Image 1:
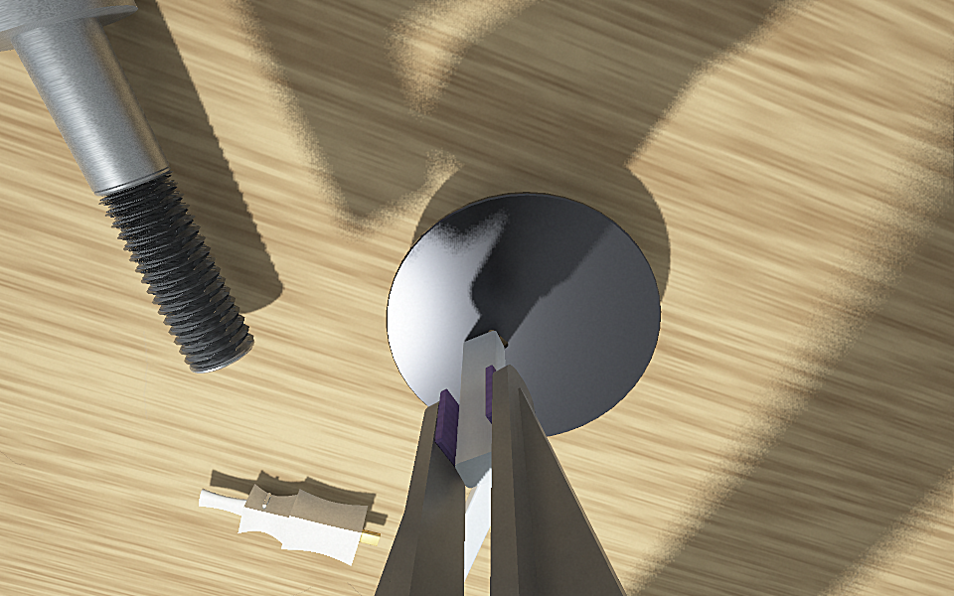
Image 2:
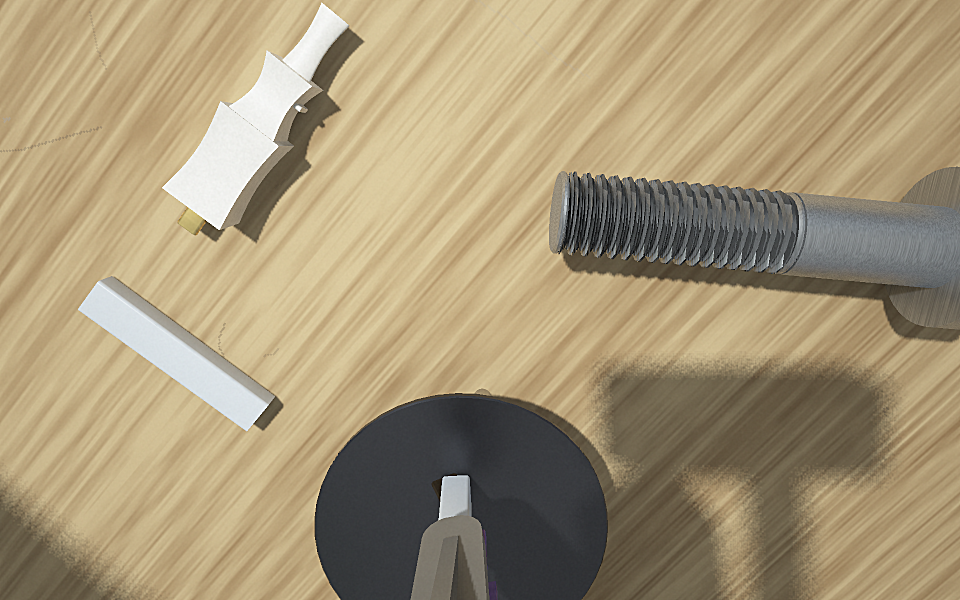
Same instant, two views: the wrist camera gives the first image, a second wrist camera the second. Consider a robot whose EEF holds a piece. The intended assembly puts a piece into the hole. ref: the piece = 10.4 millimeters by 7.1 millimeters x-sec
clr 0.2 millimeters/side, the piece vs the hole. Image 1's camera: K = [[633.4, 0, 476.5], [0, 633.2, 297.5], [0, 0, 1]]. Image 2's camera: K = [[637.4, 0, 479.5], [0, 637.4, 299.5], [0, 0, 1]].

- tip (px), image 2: [457, 493]
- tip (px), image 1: [483, 346]
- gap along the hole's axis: 0.9 mm
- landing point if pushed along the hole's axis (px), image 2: [457, 492]
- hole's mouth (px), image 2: [451, 494]
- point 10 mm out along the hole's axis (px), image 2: [450, 516]
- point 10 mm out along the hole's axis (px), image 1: [487, 365]

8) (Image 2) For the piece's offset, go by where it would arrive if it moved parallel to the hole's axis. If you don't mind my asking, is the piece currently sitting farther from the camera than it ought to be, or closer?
closer
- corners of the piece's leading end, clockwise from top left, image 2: [442, 476], [469, 475], [471, 511], [444, 512]
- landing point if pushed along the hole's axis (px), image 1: [483, 344]

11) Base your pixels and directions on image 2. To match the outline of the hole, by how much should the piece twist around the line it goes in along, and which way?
Anticlockwise, 21°.
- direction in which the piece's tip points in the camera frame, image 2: [-0.01, -0.24, 0.97]
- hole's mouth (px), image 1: [487, 348]
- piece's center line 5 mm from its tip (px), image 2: [456, 504]
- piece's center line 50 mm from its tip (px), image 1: [483, 458]

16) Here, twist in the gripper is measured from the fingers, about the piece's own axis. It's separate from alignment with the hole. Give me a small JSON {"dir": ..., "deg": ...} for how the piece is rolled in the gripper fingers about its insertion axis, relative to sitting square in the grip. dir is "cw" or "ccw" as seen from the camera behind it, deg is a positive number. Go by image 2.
{"dir": "cw", "deg": 8}

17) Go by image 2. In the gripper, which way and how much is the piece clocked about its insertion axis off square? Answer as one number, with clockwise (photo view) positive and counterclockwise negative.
8°

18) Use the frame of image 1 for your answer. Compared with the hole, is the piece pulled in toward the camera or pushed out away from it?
Pulled in
